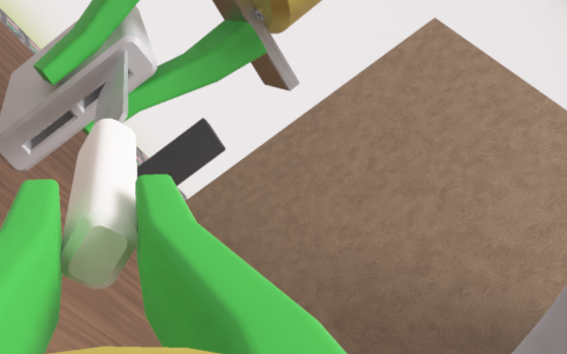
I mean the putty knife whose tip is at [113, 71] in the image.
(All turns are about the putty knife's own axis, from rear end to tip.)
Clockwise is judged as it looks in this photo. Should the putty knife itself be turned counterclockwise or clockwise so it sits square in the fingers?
counterclockwise
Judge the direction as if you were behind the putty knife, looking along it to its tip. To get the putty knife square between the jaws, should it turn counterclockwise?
yes
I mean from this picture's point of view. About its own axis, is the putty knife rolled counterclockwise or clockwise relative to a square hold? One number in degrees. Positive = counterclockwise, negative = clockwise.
-30
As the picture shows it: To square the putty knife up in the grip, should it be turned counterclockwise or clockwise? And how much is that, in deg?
30° counterclockwise
